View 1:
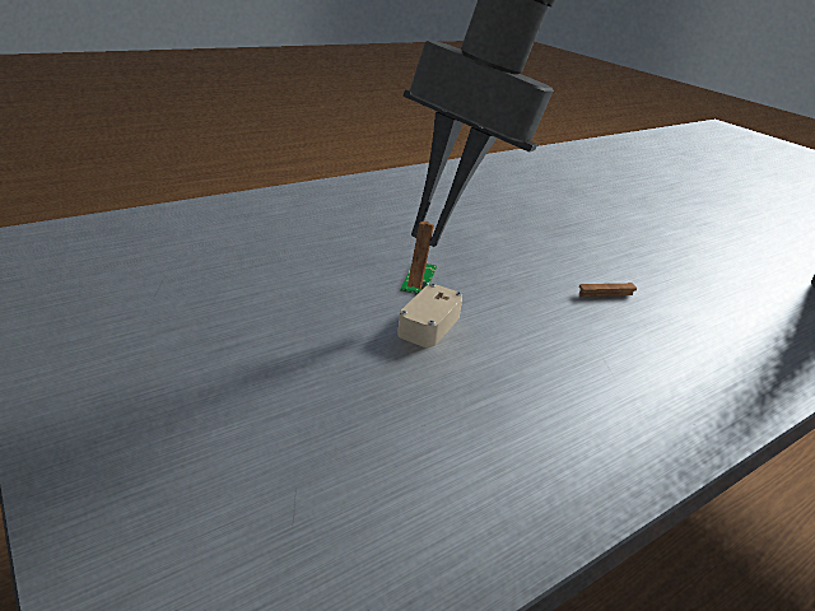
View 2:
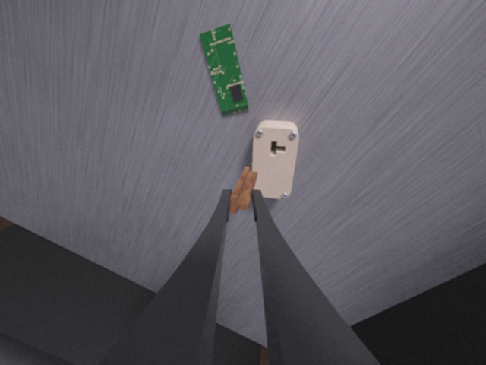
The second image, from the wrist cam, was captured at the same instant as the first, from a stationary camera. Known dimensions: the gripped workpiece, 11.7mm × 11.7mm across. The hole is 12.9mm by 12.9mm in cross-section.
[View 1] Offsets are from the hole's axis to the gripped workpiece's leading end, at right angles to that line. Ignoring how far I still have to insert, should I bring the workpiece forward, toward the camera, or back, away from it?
I should bring it back.
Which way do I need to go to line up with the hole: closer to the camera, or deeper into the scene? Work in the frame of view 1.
Deeper into the scene.
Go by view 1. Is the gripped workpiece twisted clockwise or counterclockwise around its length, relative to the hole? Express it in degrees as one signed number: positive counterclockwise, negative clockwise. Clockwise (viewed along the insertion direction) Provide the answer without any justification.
0
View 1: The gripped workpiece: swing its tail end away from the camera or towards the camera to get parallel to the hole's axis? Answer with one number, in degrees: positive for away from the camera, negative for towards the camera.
-7
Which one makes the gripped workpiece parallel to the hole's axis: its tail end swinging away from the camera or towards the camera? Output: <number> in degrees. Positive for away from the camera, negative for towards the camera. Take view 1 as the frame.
-7
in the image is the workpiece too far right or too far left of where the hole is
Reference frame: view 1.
too far left
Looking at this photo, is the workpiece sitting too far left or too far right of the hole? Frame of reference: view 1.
It's sitting too far left.
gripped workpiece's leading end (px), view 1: (415, 286)
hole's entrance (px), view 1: (442, 296)
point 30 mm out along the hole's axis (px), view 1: (445, 270)
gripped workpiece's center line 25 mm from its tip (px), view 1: (419, 262)
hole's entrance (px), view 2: (277, 148)
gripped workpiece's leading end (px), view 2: (251, 173)
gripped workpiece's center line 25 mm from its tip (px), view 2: (247, 183)
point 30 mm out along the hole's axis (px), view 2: (275, 162)
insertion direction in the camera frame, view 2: [0.19, -0.49, 0.85]
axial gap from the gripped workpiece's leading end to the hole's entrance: 14.2 mm
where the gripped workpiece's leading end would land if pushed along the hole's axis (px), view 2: (253, 166)
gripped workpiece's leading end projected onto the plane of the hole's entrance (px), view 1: (414, 298)
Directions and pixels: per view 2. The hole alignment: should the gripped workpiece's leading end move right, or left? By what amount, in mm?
18.0 mm right
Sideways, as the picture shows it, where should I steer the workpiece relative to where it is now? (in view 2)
Further right
